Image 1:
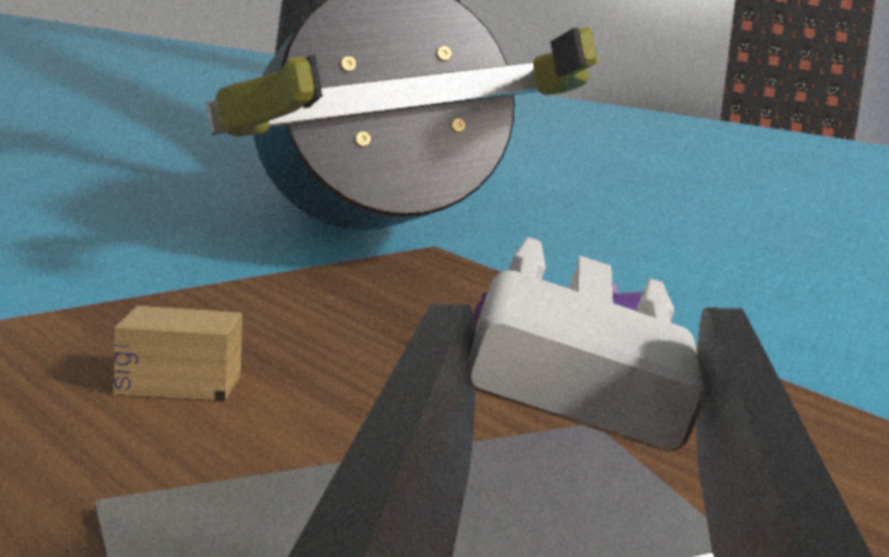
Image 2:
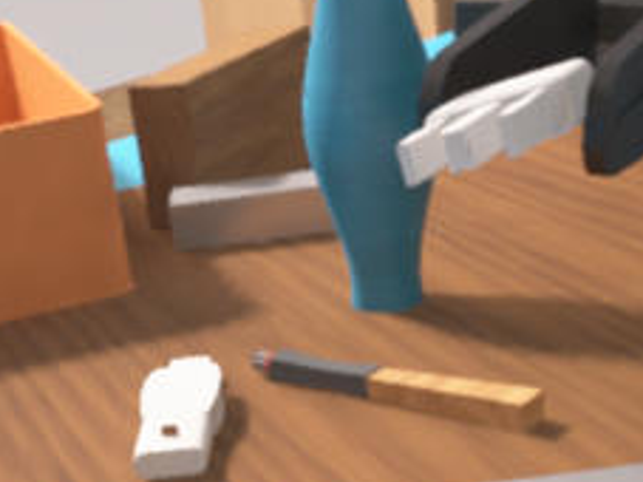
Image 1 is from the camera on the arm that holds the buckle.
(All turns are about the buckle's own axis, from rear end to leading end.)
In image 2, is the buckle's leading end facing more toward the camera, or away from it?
toward

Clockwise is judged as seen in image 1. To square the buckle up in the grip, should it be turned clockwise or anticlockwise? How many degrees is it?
anticlockwise, 18.6°
